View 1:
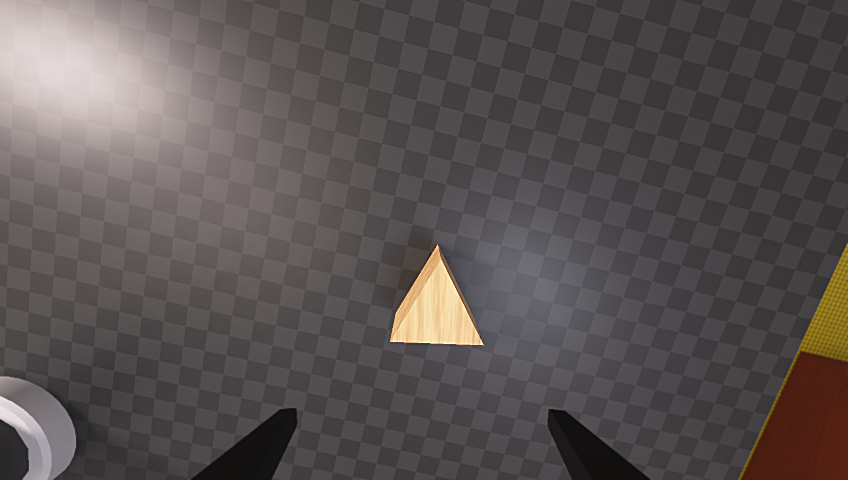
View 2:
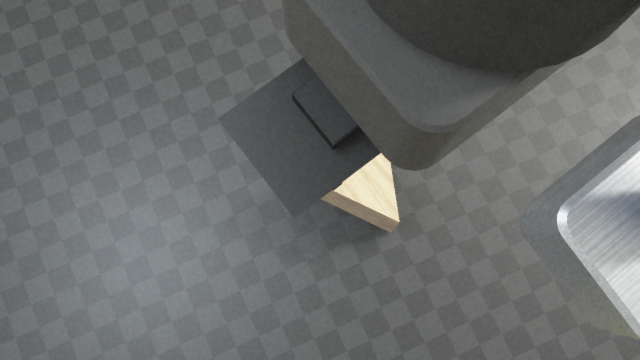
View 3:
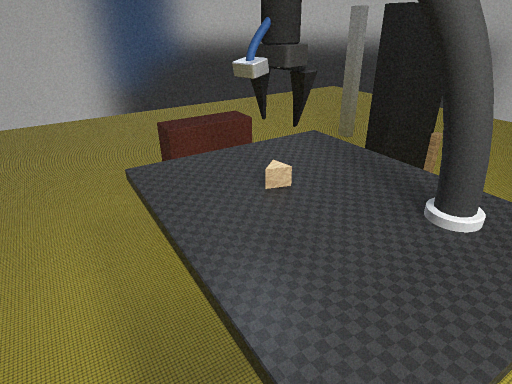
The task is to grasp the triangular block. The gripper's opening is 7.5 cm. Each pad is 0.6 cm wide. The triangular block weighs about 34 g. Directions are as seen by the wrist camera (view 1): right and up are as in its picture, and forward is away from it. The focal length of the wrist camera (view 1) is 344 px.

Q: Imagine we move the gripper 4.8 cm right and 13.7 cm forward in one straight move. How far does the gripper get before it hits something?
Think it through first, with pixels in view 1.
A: Path of the gripper's tip: [422, 416] to [491, 315]
Height above the table: 13.4 cm to -0.1 cm
After 9.9 cm, a finger hits the triangular block at [411, 336].
Answer: About 9.9 cm

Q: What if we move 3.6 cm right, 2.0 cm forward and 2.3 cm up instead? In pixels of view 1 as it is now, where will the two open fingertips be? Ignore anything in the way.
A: [417, 321] and [626, 322]

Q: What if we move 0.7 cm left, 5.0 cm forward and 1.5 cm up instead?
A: [322, 325] and [491, 326]

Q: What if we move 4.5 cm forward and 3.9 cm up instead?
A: [335, 270] and [510, 271]

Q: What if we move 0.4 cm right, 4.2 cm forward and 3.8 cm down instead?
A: [344, 454] and [522, 455]
